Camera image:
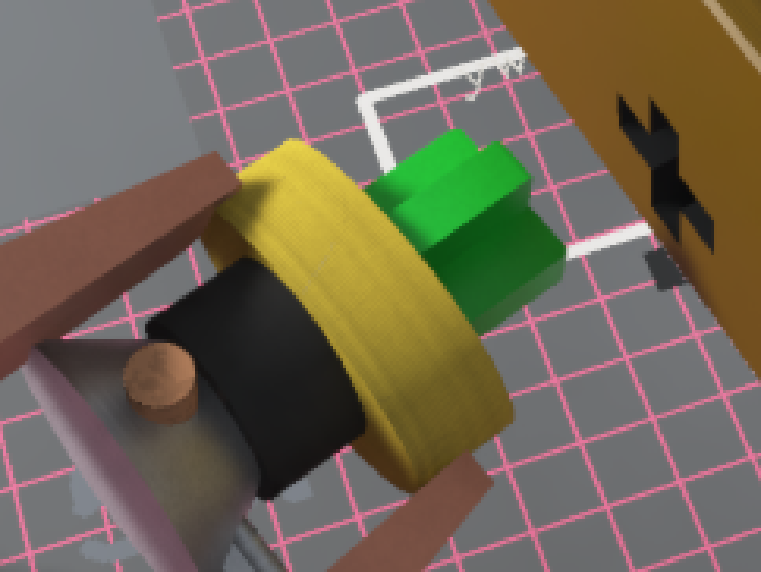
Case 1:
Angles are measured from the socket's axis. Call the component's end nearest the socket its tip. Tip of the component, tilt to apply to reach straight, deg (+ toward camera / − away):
5.1°
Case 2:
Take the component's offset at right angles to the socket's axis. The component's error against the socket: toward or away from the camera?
Away
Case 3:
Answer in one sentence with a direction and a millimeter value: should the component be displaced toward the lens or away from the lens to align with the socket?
It should be displaced 12 mm toward the lens.
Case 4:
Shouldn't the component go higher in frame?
No
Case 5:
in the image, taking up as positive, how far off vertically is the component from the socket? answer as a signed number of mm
+5 mm
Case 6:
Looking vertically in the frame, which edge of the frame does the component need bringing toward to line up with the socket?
The bottom edge
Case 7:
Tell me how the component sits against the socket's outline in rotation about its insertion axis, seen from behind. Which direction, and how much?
Clockwise, 9.7 degrees
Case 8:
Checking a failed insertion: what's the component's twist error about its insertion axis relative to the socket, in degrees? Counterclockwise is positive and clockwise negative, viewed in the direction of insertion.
-9.7°
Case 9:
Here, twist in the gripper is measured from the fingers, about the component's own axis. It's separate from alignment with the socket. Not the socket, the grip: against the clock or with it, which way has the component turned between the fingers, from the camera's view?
against
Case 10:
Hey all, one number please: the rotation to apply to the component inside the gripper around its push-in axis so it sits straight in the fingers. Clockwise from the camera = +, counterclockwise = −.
15.8°
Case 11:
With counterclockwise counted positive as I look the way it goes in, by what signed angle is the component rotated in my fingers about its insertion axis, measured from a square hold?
15.8°
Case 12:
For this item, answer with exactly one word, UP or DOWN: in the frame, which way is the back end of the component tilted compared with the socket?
DOWN
